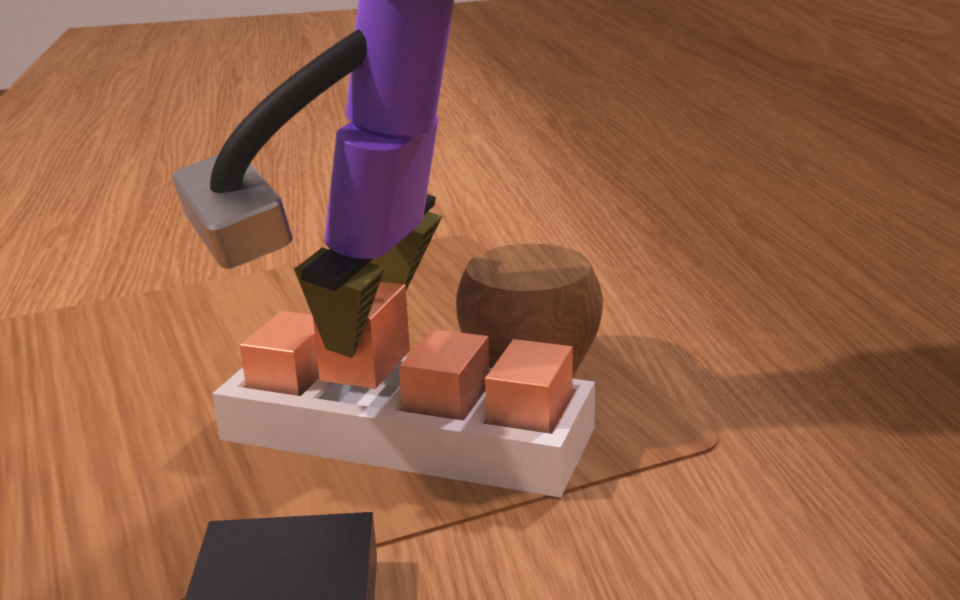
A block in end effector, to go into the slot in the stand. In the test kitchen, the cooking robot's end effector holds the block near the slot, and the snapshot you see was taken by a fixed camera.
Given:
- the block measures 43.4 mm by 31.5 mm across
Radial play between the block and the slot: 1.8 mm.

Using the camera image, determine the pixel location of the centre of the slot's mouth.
[367, 380]
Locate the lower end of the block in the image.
[365, 365]
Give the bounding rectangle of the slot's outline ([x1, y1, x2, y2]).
[316, 356, 415, 406]
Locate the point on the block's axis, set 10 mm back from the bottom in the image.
[364, 348]
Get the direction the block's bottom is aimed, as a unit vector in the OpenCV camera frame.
[0.03, 0.91, 0.41]
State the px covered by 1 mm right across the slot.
1.9
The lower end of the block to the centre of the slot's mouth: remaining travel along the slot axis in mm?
9.2 mm
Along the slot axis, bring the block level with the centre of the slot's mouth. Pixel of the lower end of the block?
[367, 381]
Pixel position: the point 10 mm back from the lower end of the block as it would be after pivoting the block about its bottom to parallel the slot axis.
[364, 348]
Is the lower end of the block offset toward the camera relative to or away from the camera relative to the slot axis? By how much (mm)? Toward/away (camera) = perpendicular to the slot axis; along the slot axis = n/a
1.3 mm toward
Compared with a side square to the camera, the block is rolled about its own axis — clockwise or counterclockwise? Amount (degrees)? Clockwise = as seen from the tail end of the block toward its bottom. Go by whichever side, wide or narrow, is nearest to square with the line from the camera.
27.3° clockwise
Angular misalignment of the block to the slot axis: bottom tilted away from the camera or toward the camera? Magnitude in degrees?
0.3° away
